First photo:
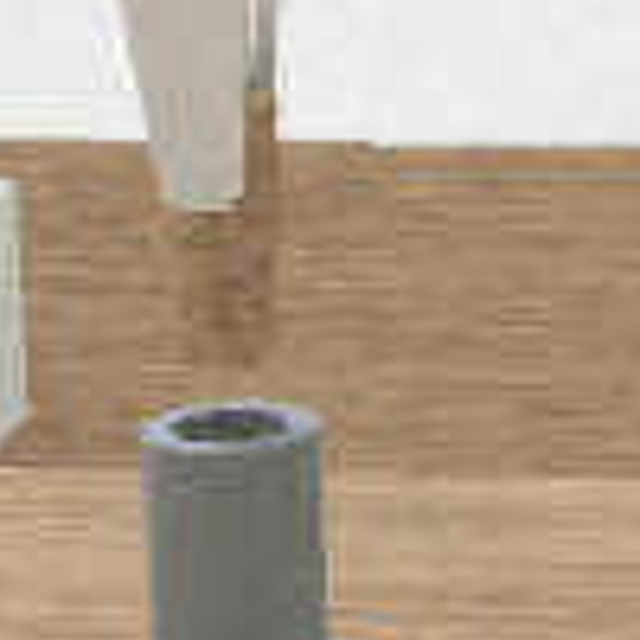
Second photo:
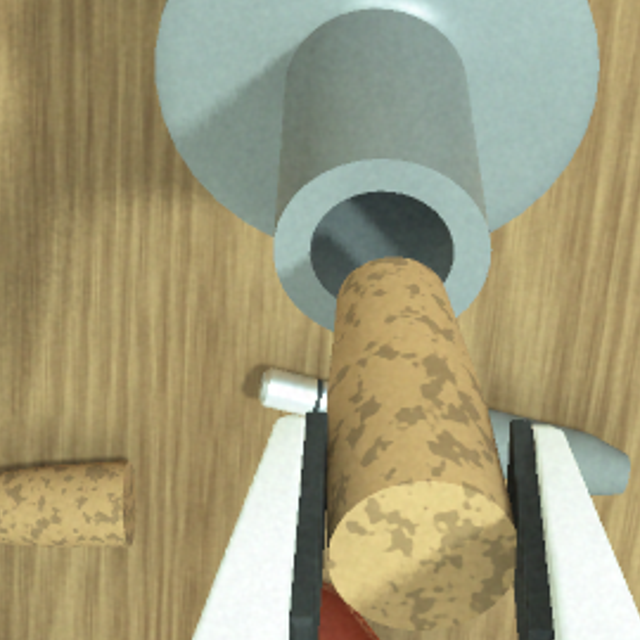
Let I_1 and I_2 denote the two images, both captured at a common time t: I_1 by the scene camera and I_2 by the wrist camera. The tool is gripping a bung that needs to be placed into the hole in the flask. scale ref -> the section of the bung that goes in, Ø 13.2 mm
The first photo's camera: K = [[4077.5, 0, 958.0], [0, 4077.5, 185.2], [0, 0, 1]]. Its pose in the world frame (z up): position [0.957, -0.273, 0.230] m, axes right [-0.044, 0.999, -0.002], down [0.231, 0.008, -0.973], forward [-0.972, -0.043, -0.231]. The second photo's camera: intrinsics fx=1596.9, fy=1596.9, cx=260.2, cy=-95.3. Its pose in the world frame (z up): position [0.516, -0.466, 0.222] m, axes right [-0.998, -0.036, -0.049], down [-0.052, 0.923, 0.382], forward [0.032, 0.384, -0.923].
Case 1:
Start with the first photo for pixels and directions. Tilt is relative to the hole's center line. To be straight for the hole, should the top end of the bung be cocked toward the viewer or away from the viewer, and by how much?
Toward the viewer, 2.8°
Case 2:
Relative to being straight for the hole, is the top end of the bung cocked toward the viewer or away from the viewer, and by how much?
Away from the viewer, 2.8°
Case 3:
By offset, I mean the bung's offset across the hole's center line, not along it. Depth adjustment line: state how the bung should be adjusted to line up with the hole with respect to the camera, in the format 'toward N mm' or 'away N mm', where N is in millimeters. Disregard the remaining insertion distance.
toward 0.8 mm
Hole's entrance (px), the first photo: [230, 426]
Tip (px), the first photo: [228, 359]
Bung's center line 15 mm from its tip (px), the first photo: [222, 231]
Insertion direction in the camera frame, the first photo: [0.00, 0.97, 0.23]
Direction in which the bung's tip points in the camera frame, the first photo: [0.01, 0.98, 0.18]
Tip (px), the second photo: [392, 303]
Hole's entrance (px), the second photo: [381, 252]
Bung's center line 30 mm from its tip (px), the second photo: [423, 552]
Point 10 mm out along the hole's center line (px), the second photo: [384, 318]
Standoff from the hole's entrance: 7.8 mm
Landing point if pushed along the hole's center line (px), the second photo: [389, 253]
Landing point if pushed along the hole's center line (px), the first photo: [231, 424]
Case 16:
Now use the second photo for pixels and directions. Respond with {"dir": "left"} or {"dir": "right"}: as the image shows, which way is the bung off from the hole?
{"dir": "right"}
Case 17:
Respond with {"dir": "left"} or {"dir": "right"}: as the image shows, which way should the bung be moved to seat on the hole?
{"dir": "left"}
